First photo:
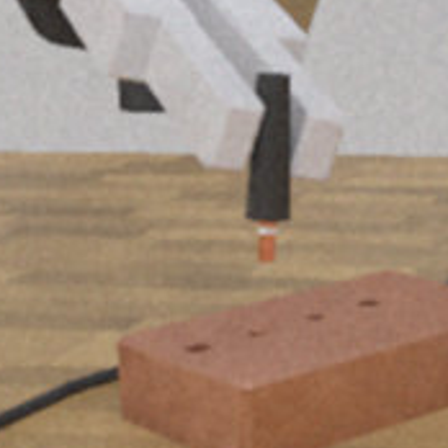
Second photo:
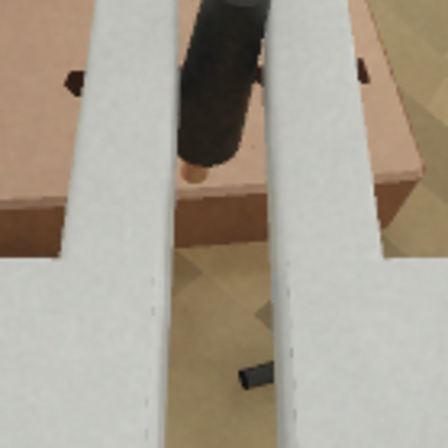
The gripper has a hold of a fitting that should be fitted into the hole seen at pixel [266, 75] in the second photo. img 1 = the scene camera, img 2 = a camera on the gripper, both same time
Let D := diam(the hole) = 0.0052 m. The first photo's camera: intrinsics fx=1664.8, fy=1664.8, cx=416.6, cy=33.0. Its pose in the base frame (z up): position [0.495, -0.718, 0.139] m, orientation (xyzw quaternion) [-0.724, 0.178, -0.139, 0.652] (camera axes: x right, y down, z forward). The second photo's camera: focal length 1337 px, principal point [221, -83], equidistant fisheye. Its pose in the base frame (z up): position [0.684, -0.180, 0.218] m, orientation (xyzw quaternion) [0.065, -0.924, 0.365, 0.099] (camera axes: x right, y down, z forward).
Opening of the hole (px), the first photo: [257, 332]
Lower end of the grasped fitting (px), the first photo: [266, 260]
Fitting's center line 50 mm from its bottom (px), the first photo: [273, 77]
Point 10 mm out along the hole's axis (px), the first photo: [256, 293]
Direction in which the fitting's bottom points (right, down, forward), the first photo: [-0.05, 1.00, 0.07]
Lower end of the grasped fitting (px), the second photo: [194, 172]
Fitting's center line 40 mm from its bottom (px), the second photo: [229, 28]
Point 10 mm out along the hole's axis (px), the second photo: [280, 44]
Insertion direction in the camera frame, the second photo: [-0.23, 0.66, 0.71]
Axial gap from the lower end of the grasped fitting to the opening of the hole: 0.99 cm
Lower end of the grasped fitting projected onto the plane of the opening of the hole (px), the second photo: [181, 201]
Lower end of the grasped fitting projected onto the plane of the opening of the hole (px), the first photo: [267, 296]
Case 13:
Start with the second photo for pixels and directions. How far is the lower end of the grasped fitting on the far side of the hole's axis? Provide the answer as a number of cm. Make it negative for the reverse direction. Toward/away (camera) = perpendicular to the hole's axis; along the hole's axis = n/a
-3.36
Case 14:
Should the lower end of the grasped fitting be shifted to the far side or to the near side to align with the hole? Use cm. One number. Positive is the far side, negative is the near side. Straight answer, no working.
3.36
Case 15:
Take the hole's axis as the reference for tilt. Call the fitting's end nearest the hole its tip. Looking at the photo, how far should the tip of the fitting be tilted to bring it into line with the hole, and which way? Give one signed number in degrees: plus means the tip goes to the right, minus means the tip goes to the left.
-4.8°
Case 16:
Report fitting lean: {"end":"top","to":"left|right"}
{"end":"top","to":"left"}
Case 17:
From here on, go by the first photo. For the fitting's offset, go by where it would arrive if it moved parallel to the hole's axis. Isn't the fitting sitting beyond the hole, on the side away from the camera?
Yes
